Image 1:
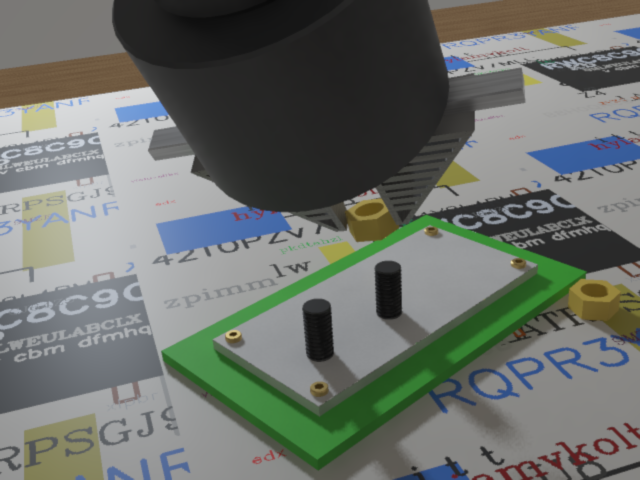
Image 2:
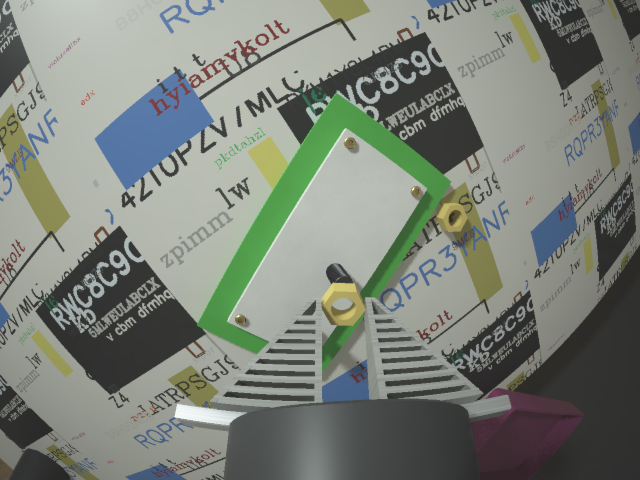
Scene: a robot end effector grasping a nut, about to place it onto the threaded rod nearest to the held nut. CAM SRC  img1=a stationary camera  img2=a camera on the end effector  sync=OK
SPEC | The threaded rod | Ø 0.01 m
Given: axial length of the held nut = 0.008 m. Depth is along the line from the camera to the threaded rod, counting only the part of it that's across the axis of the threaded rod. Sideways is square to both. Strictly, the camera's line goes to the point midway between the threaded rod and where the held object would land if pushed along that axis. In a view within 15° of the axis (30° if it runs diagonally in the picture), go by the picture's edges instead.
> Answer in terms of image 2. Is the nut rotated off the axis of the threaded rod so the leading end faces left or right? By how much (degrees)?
10° right

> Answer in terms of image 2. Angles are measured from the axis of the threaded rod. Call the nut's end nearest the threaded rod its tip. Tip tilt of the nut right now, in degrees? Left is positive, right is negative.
-10°
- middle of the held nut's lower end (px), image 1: [374, 230]
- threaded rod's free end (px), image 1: [387, 266]
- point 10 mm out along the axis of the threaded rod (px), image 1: [387, 241]
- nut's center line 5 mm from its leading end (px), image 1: [371, 218]
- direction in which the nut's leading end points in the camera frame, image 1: [0.24, 0.87, 0.43]
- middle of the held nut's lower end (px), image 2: [342, 299]
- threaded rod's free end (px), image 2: [343, 285]
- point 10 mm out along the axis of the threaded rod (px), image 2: [349, 294]
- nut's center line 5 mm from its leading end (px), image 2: [343, 305]
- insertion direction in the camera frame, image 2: [-0.18, -0.25, 0.95]
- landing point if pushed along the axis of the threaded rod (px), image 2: [334, 286]
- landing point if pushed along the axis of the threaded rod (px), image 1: [375, 266]

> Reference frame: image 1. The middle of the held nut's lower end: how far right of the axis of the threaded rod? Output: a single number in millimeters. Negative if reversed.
-4.3
